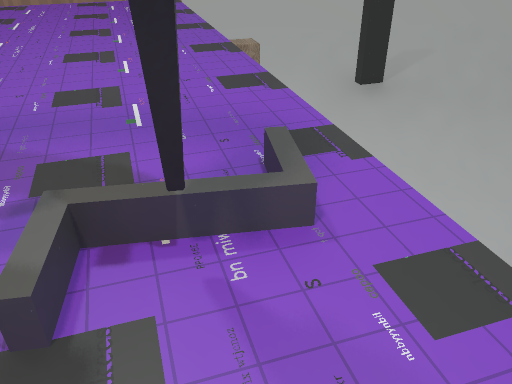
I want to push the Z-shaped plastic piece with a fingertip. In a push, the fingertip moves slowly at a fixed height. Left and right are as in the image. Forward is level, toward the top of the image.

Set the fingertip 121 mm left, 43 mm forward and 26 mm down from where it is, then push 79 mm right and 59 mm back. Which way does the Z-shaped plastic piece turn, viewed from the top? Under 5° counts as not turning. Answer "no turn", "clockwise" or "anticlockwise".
anticlockwise
